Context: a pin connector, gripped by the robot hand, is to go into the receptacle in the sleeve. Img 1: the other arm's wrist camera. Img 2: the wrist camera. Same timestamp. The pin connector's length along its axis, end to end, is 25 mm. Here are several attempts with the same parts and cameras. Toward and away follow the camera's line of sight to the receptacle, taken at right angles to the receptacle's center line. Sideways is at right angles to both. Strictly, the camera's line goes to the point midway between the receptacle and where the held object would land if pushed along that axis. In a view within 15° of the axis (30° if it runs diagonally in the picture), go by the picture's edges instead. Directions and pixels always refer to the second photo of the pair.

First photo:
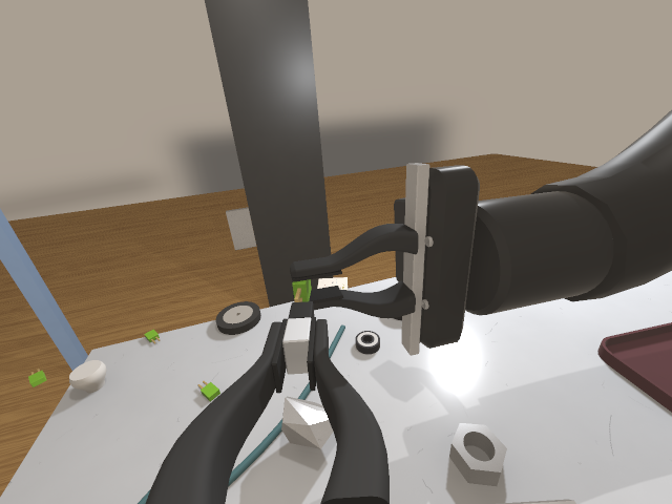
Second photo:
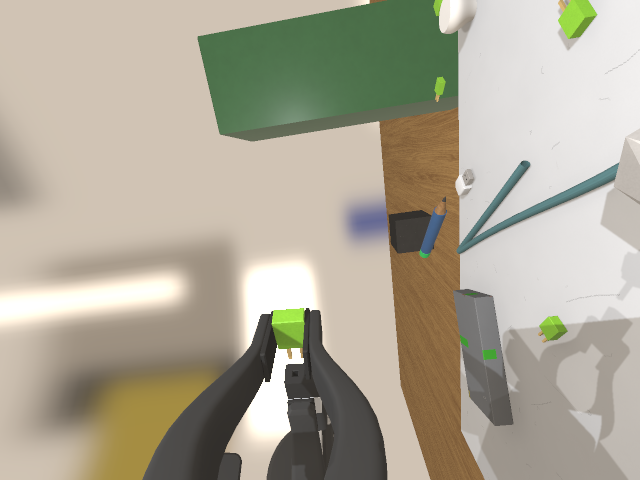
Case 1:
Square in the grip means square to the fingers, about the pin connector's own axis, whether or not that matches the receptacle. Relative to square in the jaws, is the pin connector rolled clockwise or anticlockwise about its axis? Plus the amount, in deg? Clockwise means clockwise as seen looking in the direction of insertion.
0°
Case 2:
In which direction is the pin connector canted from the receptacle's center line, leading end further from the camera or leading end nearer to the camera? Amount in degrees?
further, 2°

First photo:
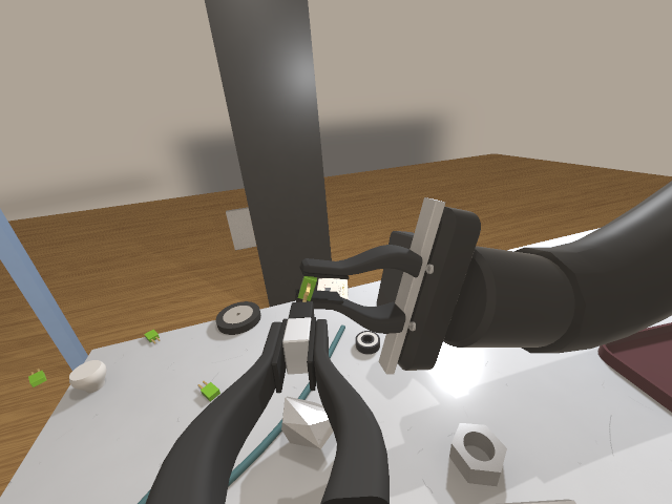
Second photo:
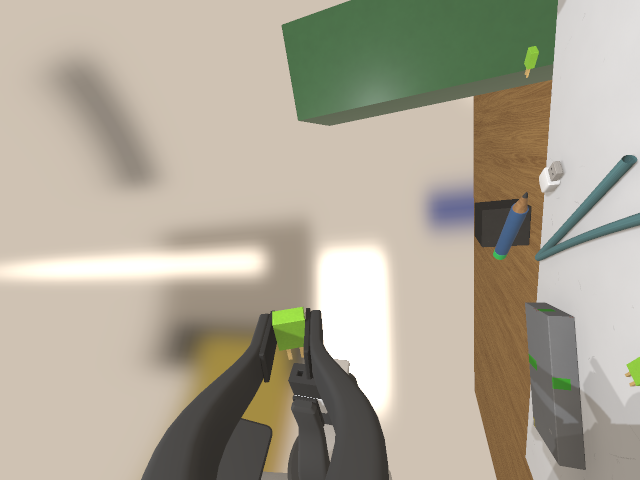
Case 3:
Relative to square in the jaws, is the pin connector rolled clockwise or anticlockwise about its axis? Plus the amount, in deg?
anticlockwise, 7°
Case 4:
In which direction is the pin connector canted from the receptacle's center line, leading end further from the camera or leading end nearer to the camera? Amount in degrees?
further, 2°

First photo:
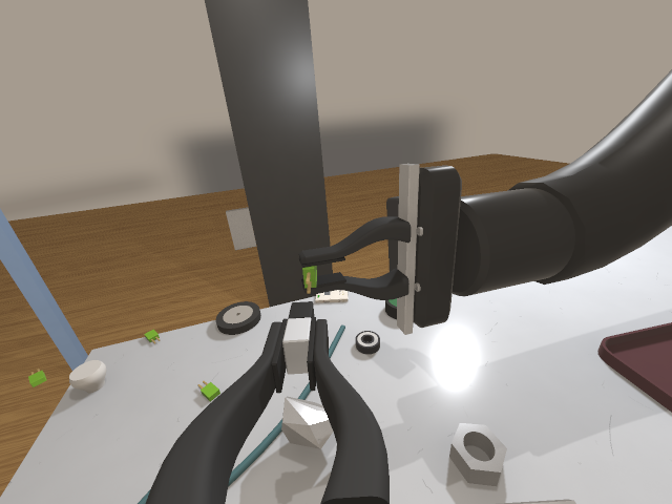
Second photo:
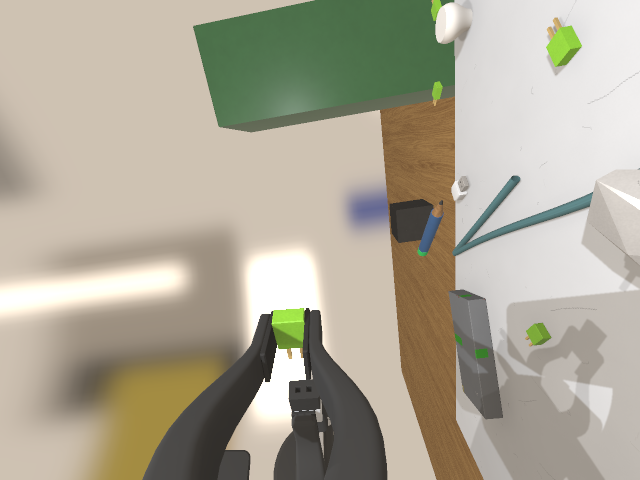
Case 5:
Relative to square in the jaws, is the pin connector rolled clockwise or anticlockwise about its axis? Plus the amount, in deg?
0°
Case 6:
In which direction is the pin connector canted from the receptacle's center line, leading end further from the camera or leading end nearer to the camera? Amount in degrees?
0°
